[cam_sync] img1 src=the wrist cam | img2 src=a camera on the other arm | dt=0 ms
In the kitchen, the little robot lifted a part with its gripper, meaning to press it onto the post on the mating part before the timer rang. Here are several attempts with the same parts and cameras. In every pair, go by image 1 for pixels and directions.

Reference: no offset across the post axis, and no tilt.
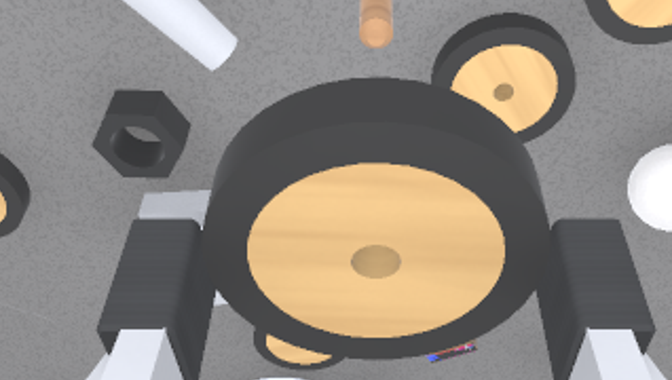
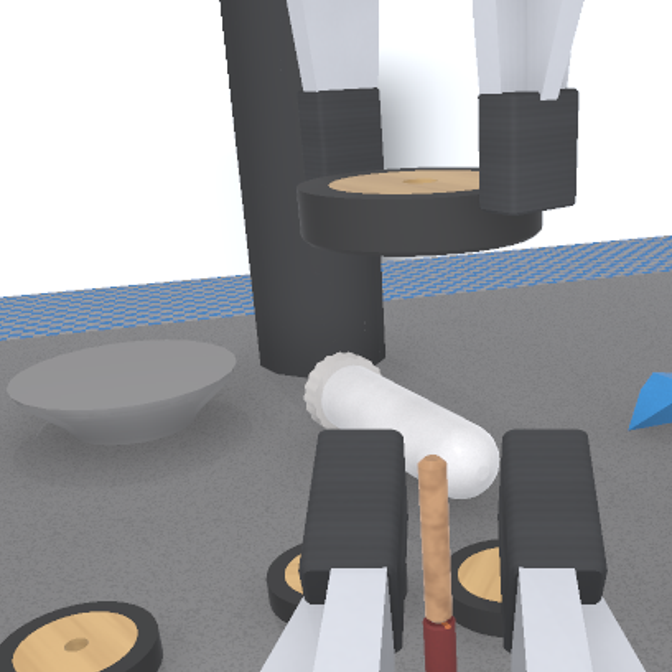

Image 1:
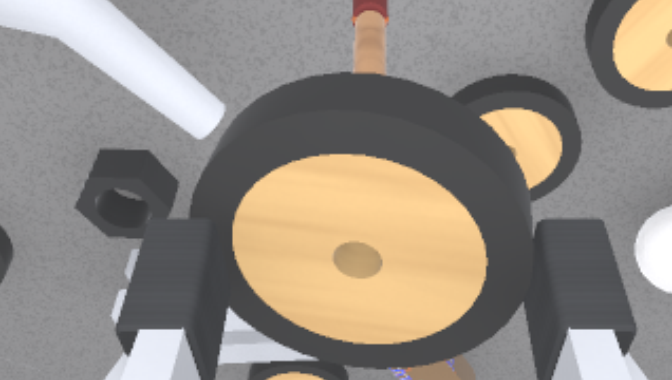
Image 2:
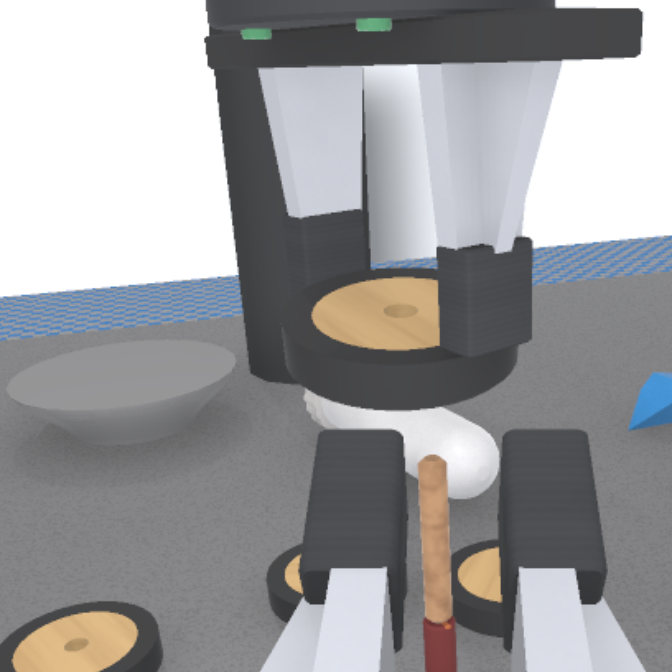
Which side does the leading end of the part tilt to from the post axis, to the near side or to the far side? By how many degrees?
4 degrees to the far side
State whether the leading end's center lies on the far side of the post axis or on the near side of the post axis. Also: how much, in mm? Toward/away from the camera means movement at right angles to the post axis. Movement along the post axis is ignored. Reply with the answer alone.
6.0 mm to the near side
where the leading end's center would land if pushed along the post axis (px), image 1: (368, 113)

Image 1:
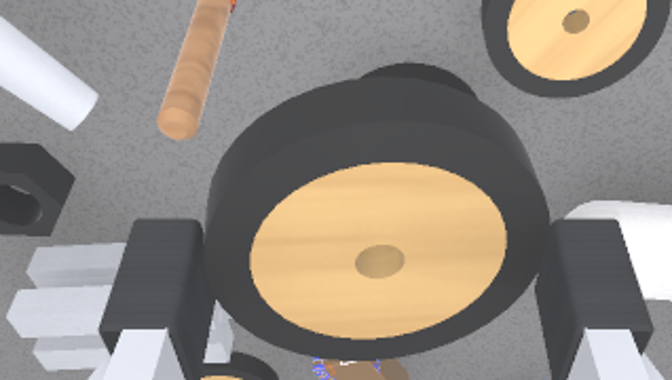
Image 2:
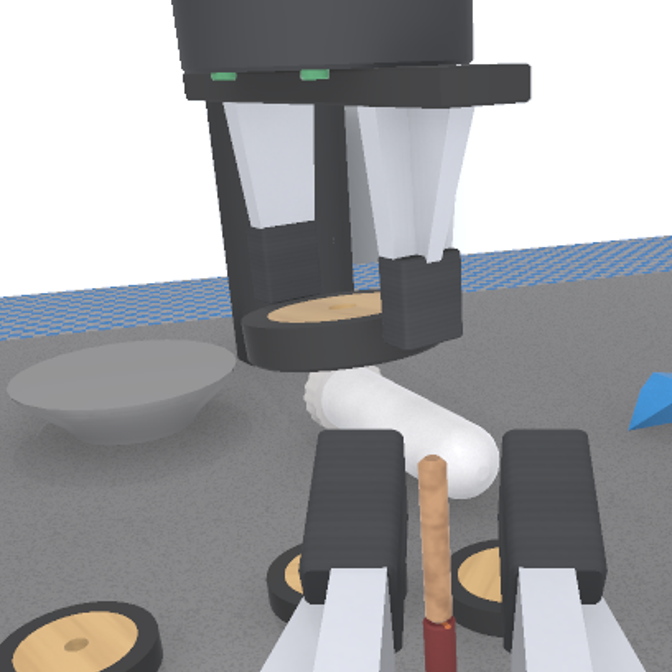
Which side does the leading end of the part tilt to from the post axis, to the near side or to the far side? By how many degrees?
2 degrees to the far side
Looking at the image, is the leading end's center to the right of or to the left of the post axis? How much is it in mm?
29.2 mm right
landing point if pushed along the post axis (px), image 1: (372, 136)

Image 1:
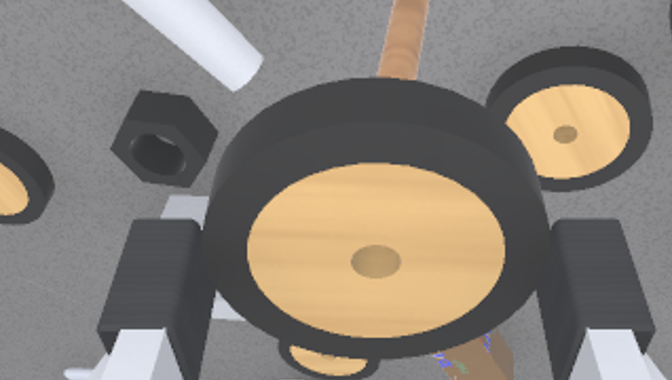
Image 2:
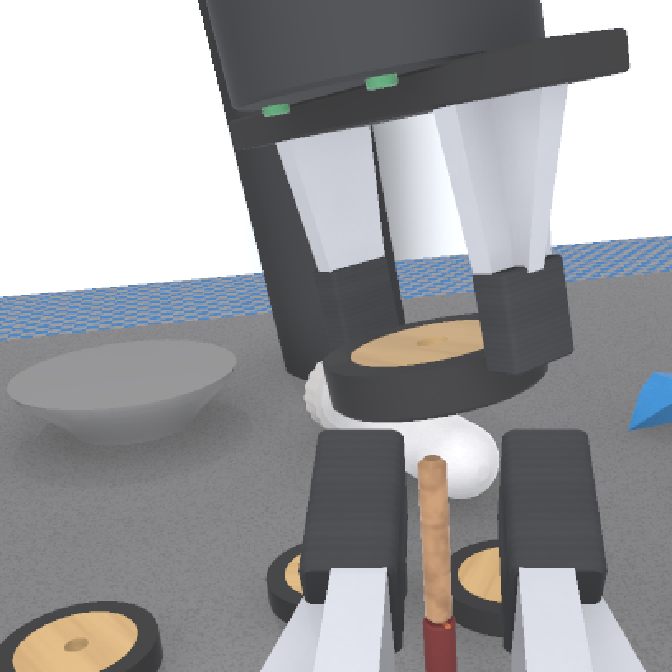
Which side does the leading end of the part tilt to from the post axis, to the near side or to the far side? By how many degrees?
5 degrees to the far side
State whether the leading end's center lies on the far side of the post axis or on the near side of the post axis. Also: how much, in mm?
3.1 mm to the far side
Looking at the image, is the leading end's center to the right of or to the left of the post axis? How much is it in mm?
0.8 mm right
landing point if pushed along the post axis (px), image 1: (389, 139)

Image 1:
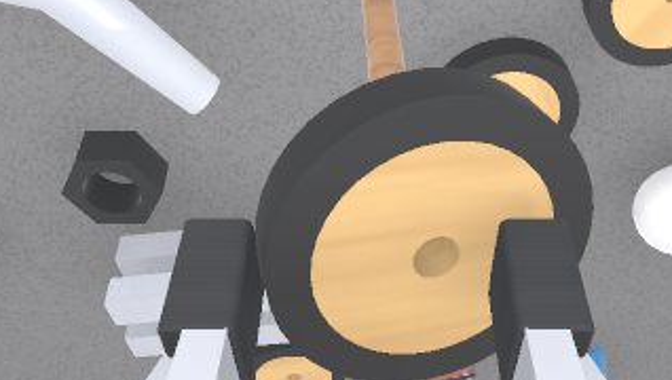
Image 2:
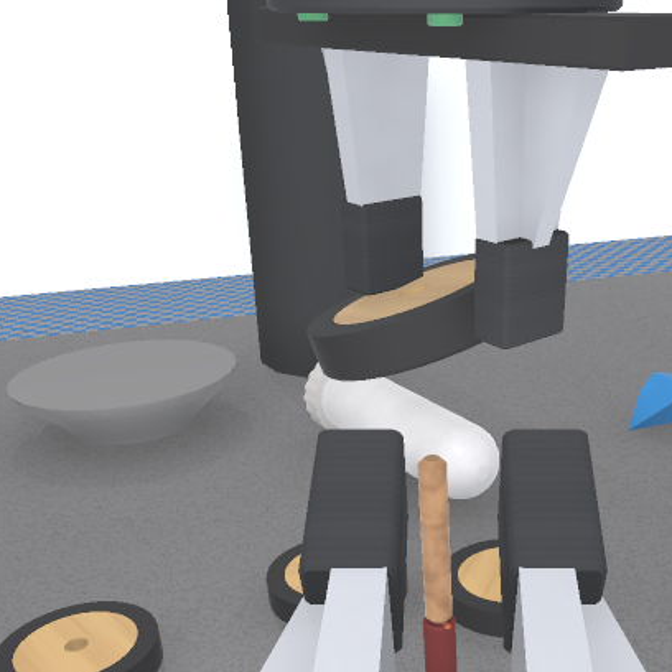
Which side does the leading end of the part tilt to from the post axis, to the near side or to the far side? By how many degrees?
10 degrees to the far side
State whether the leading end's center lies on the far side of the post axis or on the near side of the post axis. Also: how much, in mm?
1.8 mm to the far side
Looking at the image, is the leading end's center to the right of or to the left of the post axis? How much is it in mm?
1.1 mm right
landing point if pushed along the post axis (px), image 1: (398, 108)
